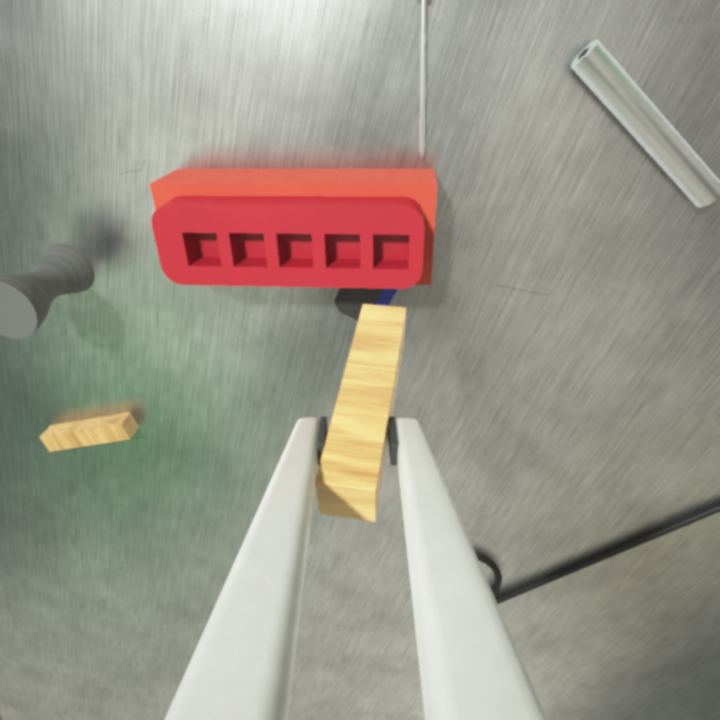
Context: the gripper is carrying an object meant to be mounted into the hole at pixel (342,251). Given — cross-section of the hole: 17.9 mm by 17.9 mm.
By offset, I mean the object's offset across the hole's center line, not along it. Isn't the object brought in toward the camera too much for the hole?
Yes
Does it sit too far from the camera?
No.
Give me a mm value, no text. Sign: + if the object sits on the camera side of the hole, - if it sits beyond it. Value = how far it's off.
9.0
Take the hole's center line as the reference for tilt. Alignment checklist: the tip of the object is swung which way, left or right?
right
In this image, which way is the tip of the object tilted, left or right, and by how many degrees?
Right, 3 degrees
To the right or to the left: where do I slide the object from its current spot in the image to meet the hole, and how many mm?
To the left, 22.9 mm
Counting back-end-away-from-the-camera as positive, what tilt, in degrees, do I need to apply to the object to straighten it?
-13 degrees
